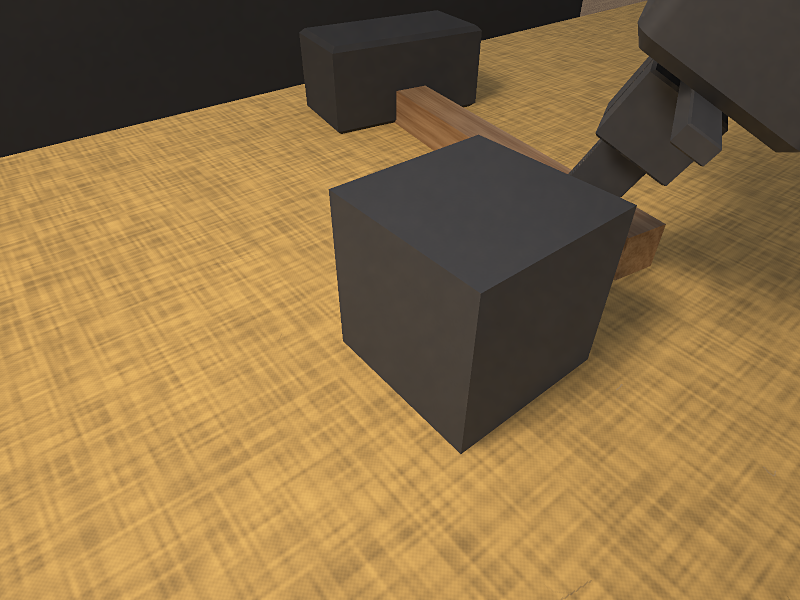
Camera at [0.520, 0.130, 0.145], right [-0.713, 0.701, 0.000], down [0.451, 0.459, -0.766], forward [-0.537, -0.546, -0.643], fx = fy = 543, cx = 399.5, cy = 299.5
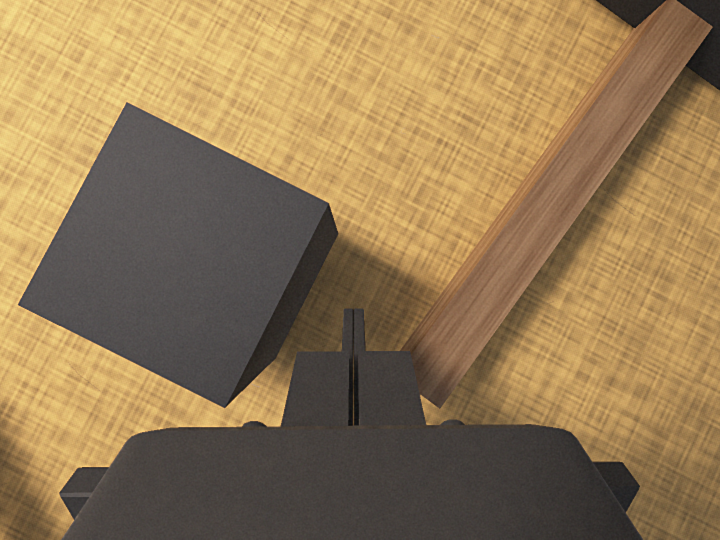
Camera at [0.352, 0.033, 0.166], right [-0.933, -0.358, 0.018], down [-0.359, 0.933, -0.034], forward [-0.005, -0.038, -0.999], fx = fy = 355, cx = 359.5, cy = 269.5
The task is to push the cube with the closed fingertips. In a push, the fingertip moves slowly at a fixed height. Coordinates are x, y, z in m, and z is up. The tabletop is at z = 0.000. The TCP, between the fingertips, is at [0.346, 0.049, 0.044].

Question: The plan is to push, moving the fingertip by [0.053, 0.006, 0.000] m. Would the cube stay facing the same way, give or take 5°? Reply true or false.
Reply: false

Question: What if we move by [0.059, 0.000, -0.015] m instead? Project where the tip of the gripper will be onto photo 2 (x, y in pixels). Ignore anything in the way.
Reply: [209, 271]

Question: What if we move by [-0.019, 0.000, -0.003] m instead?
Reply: [403, 349]

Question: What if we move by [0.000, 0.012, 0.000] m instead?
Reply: [341, 364]

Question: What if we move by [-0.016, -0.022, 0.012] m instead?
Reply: [428, 289]

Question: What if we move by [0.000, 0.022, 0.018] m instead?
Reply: [326, 413]
